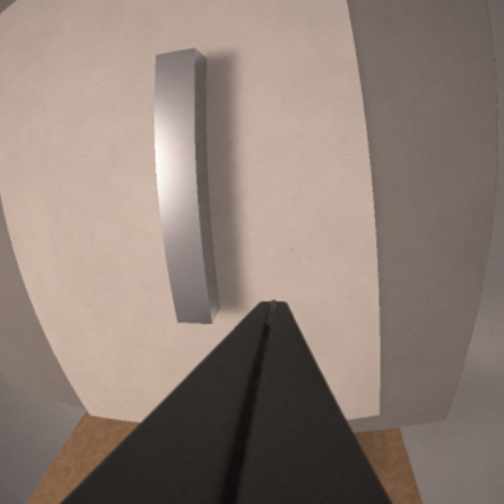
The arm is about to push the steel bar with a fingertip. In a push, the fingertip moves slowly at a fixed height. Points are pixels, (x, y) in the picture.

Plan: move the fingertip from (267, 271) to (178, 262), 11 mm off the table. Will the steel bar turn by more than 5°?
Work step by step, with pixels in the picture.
In the picture, it goes mostly left.
The center of mass is at (184, 191).
The push's line passes below the center of mass.
Pushing left, below the center of mass, turns it clockwise.
Answer: Yes.
